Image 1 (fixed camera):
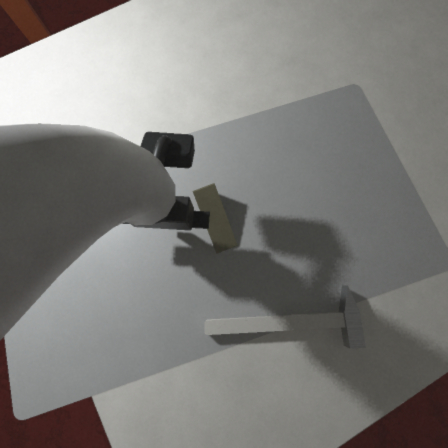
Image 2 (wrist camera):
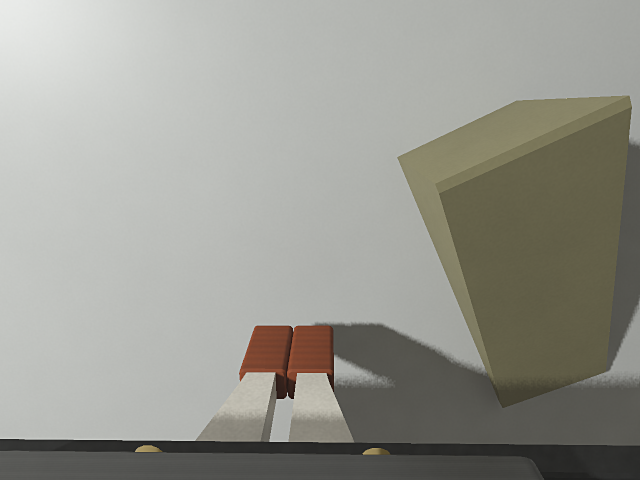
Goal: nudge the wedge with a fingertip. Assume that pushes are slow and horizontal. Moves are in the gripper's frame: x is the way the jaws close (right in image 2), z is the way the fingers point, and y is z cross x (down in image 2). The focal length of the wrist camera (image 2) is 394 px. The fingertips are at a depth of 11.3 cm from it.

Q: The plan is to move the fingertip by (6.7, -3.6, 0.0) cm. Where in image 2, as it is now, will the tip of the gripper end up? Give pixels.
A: (553, 215)

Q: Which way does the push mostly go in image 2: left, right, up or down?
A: right

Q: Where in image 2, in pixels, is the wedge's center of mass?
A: (514, 249)

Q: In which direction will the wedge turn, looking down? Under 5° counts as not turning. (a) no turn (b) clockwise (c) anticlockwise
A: b

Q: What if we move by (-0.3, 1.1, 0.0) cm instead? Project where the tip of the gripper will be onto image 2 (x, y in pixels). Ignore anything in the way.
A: (286, 370)

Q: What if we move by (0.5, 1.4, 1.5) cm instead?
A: (315, 350)
